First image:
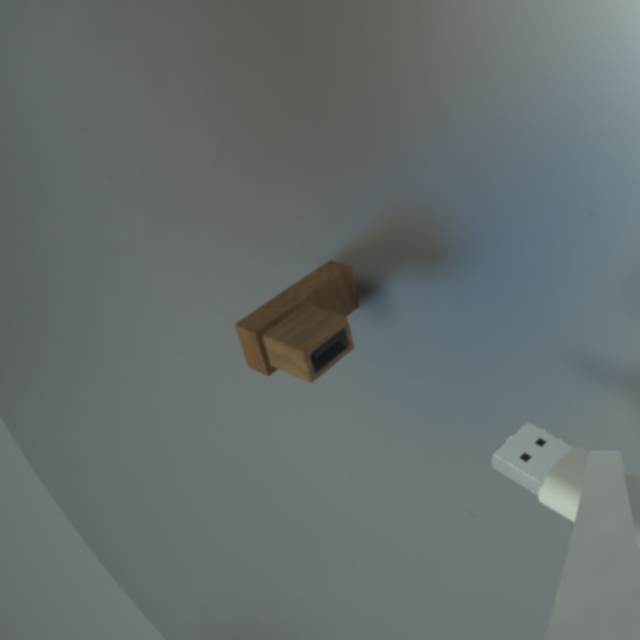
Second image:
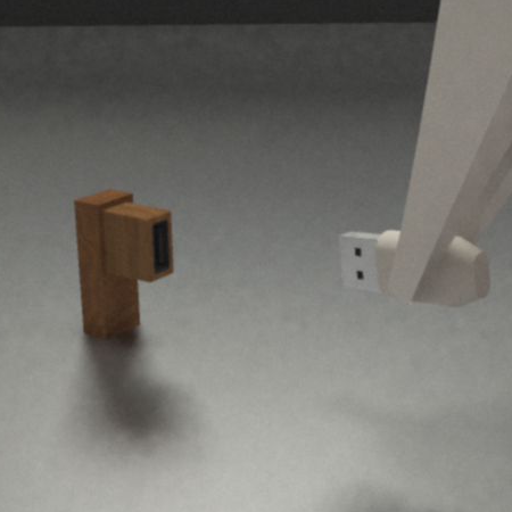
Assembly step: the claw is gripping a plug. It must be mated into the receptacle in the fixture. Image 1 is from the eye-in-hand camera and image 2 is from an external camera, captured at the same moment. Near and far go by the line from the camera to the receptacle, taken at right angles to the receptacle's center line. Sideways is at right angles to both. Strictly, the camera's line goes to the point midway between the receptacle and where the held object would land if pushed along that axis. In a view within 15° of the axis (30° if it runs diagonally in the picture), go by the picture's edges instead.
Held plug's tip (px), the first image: [509, 443]
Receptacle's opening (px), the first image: [329, 350]
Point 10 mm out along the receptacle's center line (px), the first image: [358, 361]
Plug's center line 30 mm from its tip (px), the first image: [636, 516]
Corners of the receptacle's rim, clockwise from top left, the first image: [310, 355], [344, 329], [348, 345], [315, 372]
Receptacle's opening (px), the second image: [160, 246]
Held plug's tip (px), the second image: [346, 259]
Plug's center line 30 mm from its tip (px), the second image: [454, 272]
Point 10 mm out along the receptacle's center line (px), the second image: [190, 253]
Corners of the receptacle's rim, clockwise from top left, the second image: [153, 225], [166, 220], [168, 267], [155, 272]
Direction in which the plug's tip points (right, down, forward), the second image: [-0.66, -0.07, 0.75]
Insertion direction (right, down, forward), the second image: [-0.78, -0.16, 0.61]
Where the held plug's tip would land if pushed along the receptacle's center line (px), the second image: [157, 220]
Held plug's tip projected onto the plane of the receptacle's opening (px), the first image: [311, 367]
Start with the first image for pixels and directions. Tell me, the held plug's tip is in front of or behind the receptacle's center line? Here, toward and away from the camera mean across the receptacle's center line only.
In front
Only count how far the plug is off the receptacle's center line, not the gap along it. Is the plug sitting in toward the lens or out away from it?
in
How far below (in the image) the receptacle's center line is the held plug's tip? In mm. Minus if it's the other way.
5.8
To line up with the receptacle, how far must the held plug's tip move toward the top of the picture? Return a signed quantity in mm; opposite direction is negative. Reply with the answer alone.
5.8
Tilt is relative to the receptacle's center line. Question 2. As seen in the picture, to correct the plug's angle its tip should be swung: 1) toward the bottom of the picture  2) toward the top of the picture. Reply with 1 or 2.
1
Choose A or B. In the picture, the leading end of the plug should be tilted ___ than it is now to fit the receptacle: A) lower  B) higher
A
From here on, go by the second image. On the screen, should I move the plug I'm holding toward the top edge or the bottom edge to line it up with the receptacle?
bottom
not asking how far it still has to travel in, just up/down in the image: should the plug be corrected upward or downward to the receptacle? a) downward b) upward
a
